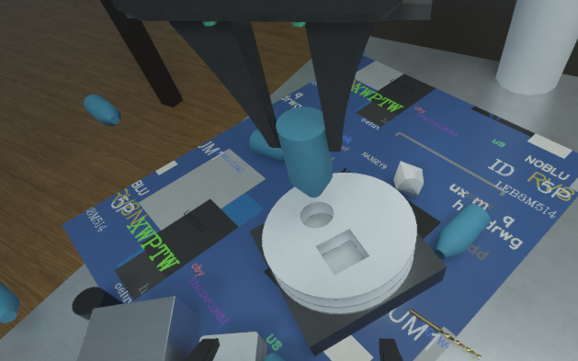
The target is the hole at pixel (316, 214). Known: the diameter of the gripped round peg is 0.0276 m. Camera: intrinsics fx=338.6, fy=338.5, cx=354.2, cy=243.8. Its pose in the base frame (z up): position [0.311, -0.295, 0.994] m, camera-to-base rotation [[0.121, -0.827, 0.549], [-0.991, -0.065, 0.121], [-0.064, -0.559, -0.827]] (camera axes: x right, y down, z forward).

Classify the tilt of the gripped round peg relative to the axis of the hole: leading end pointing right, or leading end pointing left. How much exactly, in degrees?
2 degrees left
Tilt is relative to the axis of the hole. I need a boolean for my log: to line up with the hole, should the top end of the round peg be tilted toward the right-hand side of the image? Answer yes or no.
no
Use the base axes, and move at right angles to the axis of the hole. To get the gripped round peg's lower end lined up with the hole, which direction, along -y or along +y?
+y
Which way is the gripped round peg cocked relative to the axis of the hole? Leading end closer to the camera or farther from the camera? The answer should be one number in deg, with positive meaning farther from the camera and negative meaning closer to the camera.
3
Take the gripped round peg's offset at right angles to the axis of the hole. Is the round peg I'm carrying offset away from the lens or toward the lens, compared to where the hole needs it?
It's offset toward the lens.
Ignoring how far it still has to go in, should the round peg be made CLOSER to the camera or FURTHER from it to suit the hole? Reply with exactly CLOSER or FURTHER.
FURTHER
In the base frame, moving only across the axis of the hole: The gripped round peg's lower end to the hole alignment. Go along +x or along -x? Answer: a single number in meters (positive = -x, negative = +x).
-0.0164
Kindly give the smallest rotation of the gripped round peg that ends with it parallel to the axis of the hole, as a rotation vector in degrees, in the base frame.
[-3, 2, 0]
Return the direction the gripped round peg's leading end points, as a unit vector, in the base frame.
[0.04, 0.05, -1.00]
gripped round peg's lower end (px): (314, 191)
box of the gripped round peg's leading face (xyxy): [306, 186, 321, 197]
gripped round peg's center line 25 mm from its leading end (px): (309, 165)
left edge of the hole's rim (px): (300, 218)
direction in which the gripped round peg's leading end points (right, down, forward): [0.02, 0.52, 0.85]
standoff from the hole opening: 0.0454 m
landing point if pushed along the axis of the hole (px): (323, 231)
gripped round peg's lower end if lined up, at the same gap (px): (306, 174)
